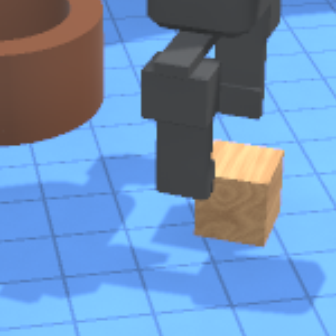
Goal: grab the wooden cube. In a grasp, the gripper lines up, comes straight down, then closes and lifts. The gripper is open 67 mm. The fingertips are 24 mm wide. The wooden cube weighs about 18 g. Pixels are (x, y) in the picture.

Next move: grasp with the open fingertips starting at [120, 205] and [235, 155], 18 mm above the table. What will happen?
It slips out as the fingers close.
